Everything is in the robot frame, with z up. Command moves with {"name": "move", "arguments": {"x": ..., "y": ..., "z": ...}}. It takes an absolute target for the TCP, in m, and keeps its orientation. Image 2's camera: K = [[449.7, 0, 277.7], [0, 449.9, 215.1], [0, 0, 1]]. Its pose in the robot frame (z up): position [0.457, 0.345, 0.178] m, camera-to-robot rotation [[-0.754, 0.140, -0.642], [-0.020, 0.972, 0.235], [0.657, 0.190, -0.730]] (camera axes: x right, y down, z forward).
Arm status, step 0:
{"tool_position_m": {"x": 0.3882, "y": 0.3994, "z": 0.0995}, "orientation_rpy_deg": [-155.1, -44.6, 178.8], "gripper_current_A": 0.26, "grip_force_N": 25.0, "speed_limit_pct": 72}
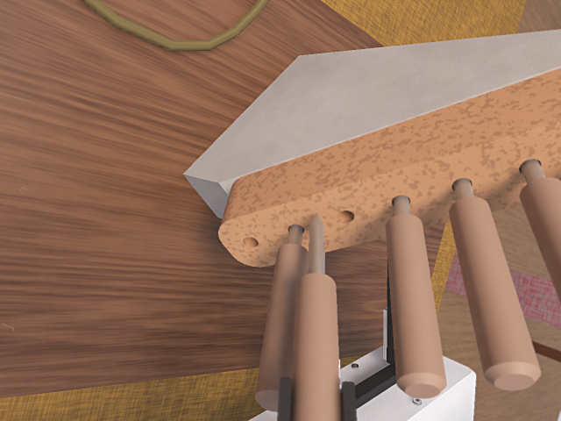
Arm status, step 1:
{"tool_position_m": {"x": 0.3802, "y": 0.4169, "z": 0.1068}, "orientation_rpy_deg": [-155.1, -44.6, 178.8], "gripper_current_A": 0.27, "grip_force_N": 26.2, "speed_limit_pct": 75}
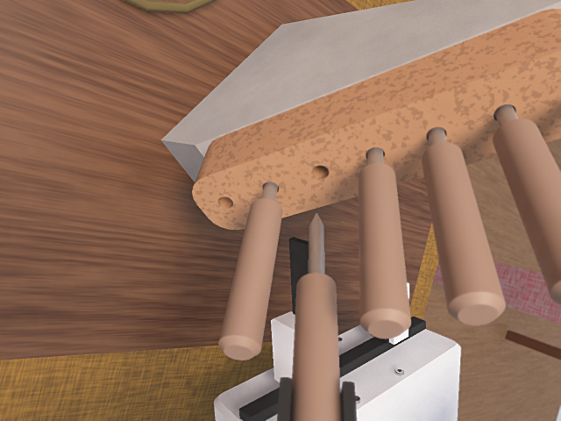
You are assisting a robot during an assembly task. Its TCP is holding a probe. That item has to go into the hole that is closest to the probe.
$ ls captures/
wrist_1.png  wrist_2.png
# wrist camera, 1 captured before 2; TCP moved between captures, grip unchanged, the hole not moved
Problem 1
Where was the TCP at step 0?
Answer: {"x": 0.3882, "y": 0.3994, "z": 0.0995}
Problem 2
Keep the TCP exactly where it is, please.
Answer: {"name": "move", "arguments": {"x": 0.3802, "y": 0.4169, "z": 0.1068}}
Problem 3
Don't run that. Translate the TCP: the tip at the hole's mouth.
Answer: {"name": "move", "arguments": {"x": 0.3791, "y": 0.4004, "z": 0.1067}}
